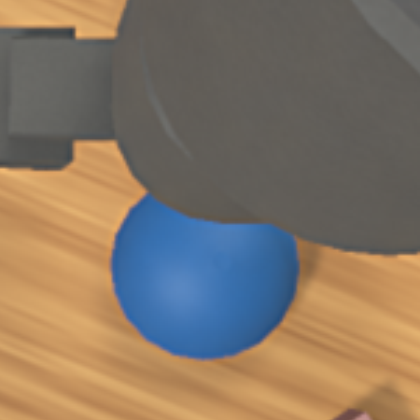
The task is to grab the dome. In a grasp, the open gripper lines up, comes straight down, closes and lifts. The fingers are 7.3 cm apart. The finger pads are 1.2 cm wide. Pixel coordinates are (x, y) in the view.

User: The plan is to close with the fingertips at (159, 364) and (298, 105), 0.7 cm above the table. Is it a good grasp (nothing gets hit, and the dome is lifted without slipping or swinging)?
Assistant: Yes
